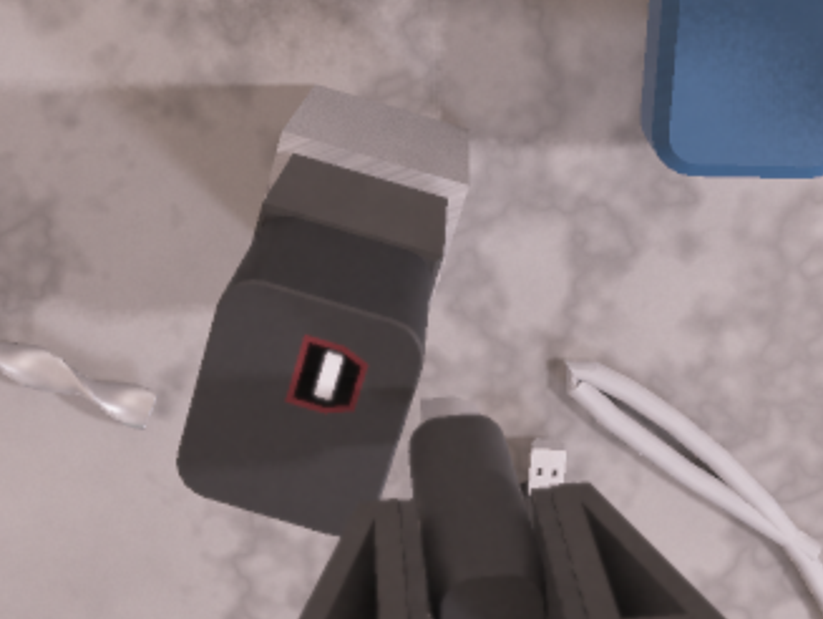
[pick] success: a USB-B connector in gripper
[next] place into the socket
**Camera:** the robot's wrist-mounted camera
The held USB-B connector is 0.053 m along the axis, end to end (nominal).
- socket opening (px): (328, 378)
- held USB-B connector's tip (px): (449, 424)
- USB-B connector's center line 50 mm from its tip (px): (490, 610)
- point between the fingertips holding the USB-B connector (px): (478, 553)
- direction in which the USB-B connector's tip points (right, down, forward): [0.02, -0.33, 0.94]
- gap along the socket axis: 3.7 mm
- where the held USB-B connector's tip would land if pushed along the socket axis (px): (450, 414)
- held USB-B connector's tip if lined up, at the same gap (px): (325, 387)
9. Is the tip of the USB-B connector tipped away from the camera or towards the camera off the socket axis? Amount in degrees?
0°
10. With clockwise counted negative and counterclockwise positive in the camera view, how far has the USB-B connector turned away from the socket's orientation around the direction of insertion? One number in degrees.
+22°
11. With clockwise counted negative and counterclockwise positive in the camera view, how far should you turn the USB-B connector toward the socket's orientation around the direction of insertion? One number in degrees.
-22°
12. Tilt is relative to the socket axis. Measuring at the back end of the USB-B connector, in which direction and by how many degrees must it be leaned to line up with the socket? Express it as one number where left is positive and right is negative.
+6°
